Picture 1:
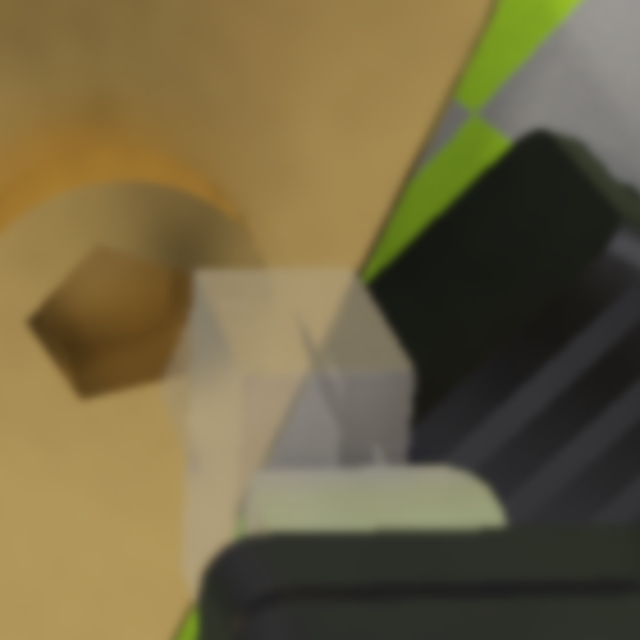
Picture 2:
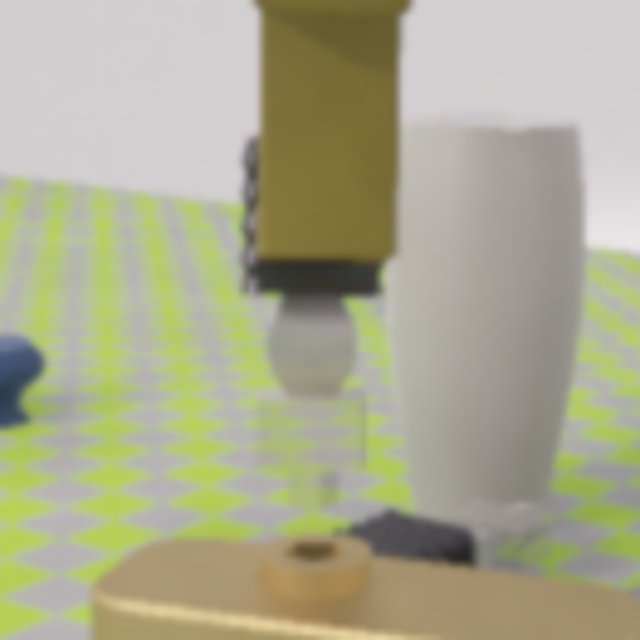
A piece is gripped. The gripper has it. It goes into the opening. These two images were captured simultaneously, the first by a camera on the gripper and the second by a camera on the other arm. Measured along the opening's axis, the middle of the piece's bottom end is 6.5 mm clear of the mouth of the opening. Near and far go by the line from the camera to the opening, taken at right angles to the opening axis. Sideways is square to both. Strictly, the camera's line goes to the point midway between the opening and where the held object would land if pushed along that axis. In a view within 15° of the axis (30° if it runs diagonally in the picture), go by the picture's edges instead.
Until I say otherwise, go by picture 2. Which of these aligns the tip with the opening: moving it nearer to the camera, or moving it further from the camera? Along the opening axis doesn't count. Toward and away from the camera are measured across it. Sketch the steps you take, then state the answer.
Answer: Picture 2: tip at [310, 503], opening at [314, 551]
Picture 1: tip at [237, 361], opening at [117, 324]
Let g be the gap along the axis, d the offset away from picture 2's camera, and s the offset to the right in picture 2
s ≈ -0.8 mm
In picture 2 it looks 8.0 mm out along the axis: 0.94 g + 0.33 d = 8.0
In picture 1 it looks 5.7 mm across the axis (right is positive): 0.94 d - 0.35 s = 5.7
Solving: g = 6.5 mm, d = 5.8 mm
Answer: Nearer

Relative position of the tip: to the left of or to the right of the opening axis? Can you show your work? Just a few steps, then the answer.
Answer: Tip at [310, 503], opening at [314, 551]
Gap along the axis ≈ 6.5 mm
Pushed straight in, it lands at [309, 540]
Its miss has a component of 4.9 px to the left
Scale that way ≈ 5.95 px/mm
Offset = 4.9 / 5.95 = 0.8 mm
Answer: Left

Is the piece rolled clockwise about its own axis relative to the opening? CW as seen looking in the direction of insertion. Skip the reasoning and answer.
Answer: No

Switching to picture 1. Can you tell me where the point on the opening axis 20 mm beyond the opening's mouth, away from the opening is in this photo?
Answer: [180, 495]

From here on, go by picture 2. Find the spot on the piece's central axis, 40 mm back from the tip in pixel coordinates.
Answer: [312, 271]

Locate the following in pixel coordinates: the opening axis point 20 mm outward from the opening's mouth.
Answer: [315, 435]

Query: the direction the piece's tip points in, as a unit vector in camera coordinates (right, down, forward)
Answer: [-0.02, 0.99, 0.17]

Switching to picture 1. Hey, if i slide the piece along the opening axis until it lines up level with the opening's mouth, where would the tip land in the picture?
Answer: [215, 311]
